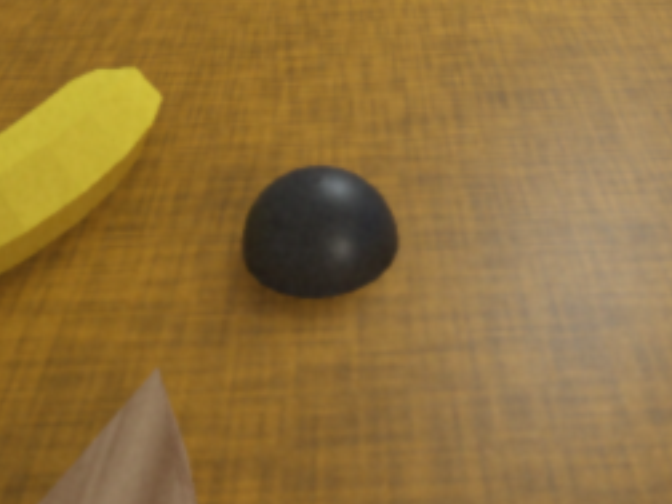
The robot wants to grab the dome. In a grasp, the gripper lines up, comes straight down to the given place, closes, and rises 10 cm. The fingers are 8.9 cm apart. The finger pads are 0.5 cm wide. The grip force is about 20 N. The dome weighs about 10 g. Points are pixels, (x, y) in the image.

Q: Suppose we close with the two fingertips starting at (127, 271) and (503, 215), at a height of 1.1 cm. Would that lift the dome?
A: No.
